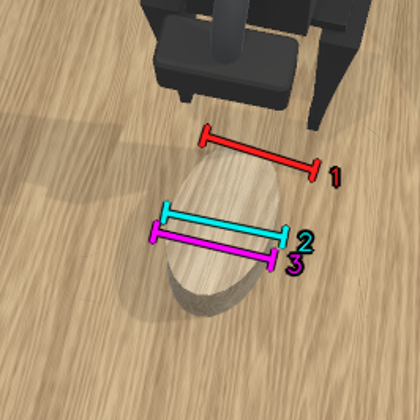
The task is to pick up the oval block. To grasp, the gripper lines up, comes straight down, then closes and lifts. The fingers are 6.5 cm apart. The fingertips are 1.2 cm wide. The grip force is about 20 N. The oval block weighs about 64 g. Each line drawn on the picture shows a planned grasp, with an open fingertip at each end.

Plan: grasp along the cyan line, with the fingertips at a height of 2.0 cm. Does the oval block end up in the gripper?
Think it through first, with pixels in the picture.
Open fingertips: [165, 212] and [284, 237]
Way in: clear.
The fingers overlap it by 0.5 cm from their tips.
Width at the pads: 5.4 cm
Once gripped, the pads press on it head-on.
Weight: about 64 g
Center of mass: [222, 227], 0.2 cm horizontally from the middle of where it's gripped
The pads can hold that.
Answer: Yes.
